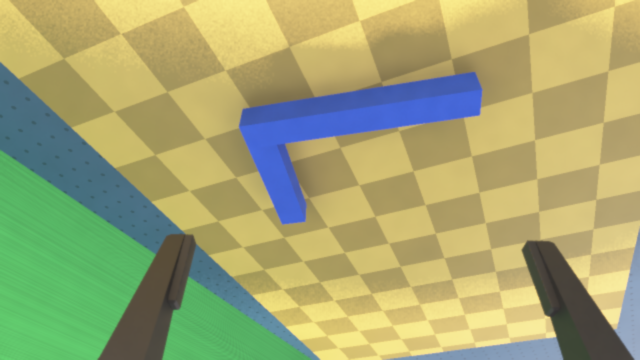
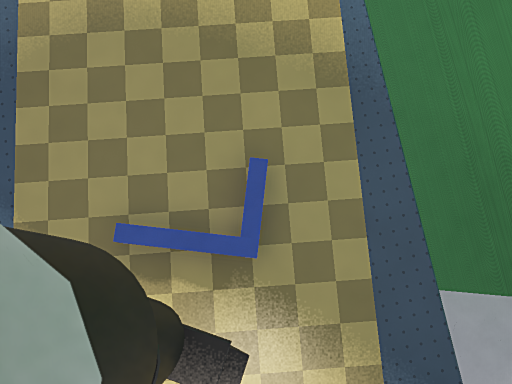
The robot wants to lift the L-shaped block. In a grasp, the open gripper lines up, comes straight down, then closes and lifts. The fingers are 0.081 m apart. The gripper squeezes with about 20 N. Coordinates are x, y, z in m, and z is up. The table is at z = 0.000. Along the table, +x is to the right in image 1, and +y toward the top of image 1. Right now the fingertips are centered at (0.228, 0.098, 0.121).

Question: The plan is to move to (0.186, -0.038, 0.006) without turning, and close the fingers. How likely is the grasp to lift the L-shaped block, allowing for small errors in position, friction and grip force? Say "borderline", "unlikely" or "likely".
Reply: unlikely

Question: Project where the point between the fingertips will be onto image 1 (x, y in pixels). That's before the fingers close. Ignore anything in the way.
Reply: (274, 213)

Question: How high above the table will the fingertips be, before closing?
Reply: 0.006 m

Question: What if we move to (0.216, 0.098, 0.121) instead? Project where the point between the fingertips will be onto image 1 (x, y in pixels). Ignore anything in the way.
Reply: (311, 240)

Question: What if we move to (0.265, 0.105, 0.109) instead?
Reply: (504, 187)

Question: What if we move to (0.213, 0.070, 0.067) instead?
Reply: (309, 166)

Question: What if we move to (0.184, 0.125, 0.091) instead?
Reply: (185, 76)

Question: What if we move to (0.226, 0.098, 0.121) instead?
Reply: (353, 241)

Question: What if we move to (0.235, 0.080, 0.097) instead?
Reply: (375, 210)

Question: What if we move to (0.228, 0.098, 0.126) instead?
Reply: (360, 258)

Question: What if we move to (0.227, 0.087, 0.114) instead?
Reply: (352, 243)
